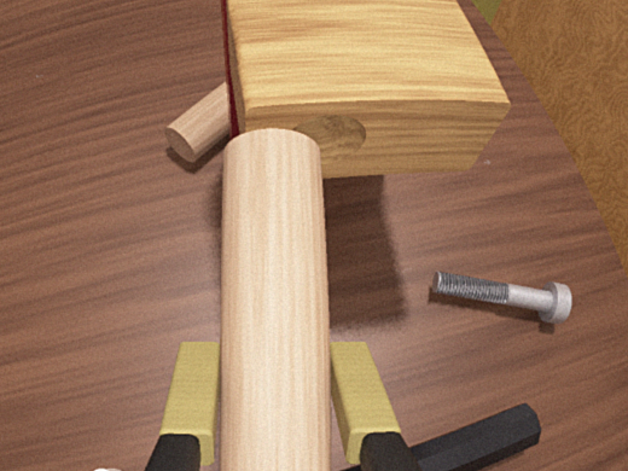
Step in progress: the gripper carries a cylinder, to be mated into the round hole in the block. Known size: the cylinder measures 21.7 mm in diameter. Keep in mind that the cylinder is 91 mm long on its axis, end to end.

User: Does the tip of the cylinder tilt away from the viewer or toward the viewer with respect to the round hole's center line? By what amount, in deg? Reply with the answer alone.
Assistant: Toward, 2°

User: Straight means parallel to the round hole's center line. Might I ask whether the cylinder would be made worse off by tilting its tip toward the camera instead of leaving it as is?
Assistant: Yes

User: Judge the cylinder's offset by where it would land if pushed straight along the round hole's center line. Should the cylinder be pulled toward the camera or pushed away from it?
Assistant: pushed

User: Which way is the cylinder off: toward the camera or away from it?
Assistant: Toward the camera, 19.9 mm.

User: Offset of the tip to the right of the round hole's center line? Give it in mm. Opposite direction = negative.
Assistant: -13.5

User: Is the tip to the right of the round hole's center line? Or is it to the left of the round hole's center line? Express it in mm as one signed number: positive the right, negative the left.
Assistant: -13.5

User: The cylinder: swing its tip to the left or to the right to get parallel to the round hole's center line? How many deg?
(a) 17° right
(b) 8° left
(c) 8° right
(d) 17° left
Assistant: b

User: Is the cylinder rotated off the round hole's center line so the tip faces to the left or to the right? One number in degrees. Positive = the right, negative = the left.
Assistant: 8
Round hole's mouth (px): (324, 141)
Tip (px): (271, 155)
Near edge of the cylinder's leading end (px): (263, 129)
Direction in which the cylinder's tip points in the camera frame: [0.00, -0.98, 0.19]
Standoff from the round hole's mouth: 14.9 mm
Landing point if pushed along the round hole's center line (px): (262, 106)
